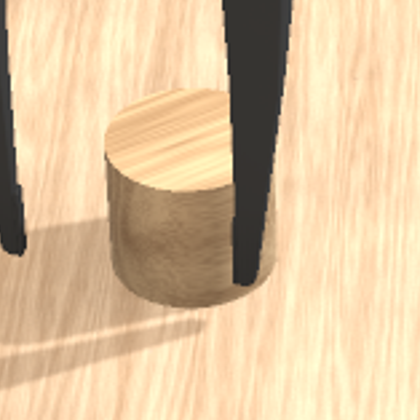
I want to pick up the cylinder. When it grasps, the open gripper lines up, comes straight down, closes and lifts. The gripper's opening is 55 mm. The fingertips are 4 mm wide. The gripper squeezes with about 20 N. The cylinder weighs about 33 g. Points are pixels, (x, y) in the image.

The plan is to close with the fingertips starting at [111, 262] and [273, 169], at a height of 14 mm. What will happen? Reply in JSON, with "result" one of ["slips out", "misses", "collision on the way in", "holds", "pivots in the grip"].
{"result": "holds"}
